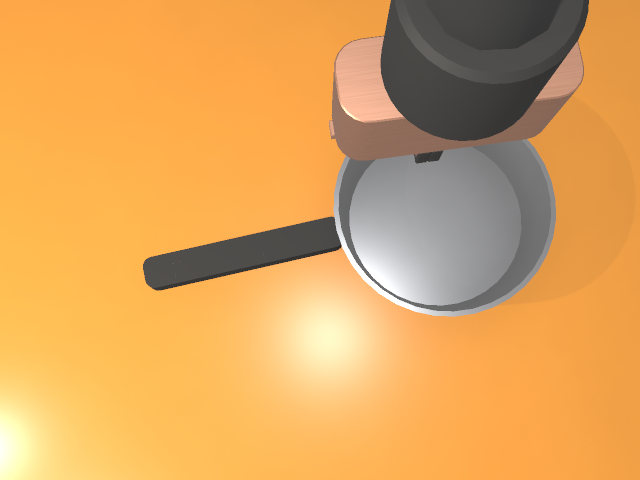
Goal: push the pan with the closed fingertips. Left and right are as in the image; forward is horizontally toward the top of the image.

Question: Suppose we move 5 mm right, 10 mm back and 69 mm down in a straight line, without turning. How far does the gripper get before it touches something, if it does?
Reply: All the way
